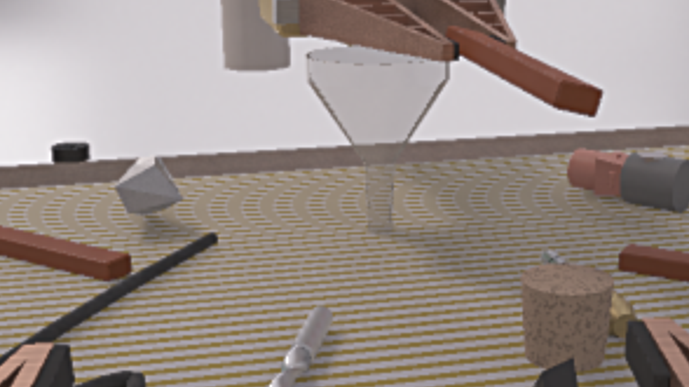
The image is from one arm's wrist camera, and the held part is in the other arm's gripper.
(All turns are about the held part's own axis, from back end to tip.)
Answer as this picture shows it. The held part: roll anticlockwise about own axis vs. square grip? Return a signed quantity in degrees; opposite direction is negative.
-15
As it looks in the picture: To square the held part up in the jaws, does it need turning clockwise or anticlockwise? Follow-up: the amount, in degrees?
15° anticlockwise
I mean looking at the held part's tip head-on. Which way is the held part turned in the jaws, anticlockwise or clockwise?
clockwise
